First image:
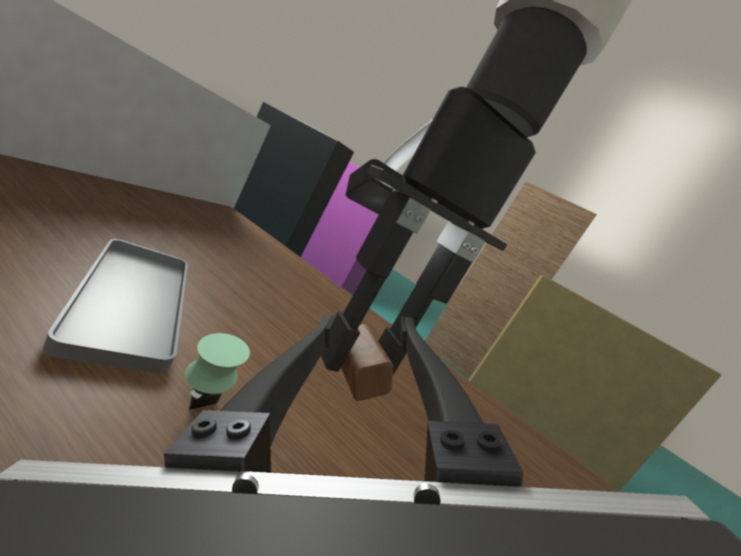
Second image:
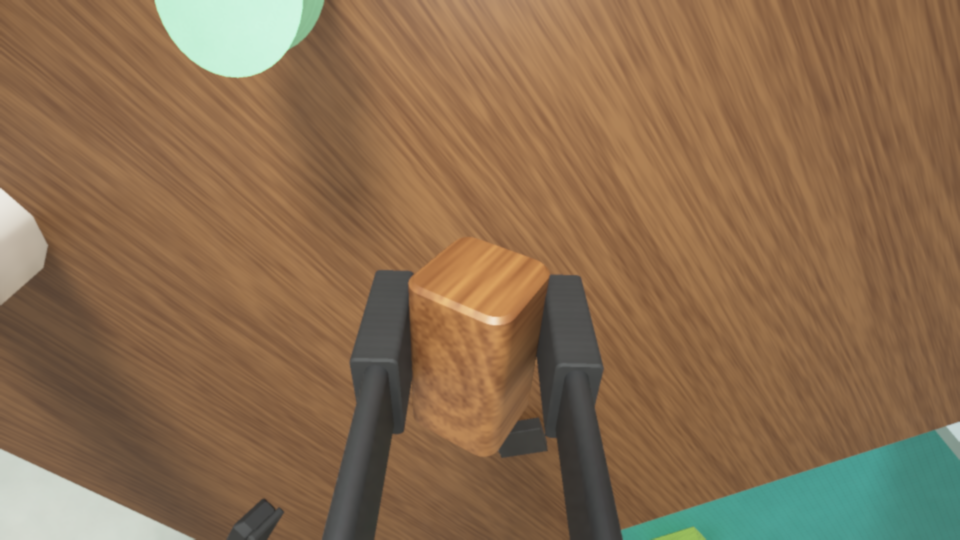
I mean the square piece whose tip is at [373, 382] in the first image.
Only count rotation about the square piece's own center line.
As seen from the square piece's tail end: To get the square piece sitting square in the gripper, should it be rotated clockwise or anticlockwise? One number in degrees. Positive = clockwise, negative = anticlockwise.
-30
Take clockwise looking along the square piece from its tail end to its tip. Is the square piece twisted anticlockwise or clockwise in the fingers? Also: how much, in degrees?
clockwise, 30 degrees
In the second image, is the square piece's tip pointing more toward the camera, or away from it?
away
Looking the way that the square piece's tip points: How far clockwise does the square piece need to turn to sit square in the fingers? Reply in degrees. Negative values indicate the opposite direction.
-30
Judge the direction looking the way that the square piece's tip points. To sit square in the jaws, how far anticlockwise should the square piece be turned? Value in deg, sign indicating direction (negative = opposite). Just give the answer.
30
